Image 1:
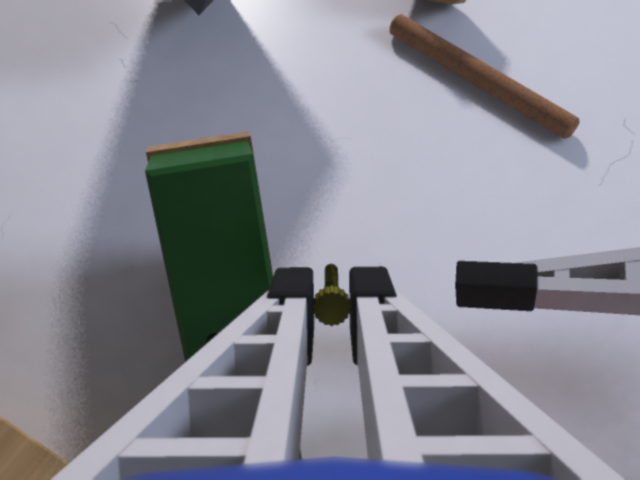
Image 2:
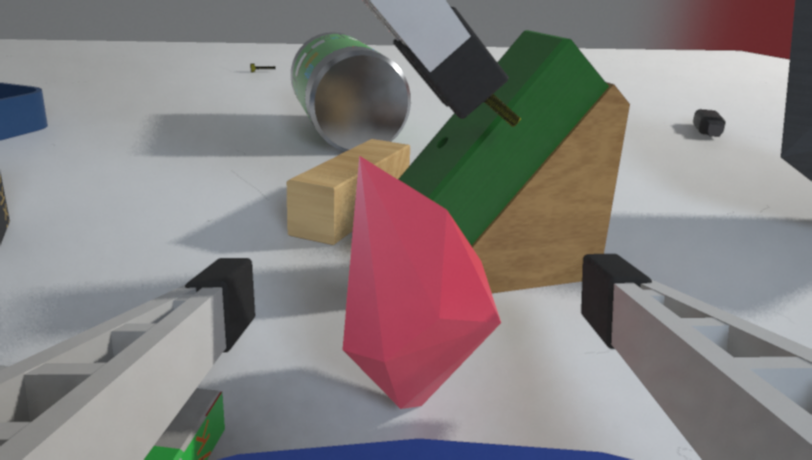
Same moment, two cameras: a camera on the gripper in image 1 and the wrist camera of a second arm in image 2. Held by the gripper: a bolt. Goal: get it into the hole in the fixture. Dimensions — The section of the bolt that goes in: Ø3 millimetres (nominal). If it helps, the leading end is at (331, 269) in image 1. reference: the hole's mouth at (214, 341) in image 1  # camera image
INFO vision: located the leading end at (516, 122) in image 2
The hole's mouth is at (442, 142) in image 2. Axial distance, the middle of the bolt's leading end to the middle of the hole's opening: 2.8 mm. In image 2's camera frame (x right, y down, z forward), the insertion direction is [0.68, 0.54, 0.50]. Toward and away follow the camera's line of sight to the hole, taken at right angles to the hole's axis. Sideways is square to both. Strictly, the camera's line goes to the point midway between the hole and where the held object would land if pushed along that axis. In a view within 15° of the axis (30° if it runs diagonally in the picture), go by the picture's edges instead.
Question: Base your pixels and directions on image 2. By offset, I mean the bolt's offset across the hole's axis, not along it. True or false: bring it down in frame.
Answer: True
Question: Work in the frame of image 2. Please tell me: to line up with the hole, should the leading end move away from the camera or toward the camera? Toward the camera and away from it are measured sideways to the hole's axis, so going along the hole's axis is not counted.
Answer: away
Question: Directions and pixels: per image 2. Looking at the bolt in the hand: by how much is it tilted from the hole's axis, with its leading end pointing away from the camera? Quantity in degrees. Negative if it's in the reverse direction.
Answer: -10
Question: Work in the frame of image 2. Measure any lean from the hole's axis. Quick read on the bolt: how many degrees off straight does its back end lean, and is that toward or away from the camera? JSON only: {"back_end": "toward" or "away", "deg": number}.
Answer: {"back_end": "away", "deg": 10}
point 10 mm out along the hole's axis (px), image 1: (215, 361)
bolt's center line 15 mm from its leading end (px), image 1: (331, 298)
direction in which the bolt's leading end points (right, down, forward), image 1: [0.01, -0.34, 0.94]
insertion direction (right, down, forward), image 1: [-0.16, -0.28, 0.95]
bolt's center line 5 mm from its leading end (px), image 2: (501, 109)
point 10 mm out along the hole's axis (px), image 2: (418, 119)
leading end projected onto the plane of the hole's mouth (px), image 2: (523, 129)
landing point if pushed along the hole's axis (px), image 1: (329, 265)
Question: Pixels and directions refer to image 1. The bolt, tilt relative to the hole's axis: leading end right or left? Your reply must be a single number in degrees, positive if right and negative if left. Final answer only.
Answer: 11
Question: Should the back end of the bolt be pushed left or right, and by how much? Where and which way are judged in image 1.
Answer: Right, 11°
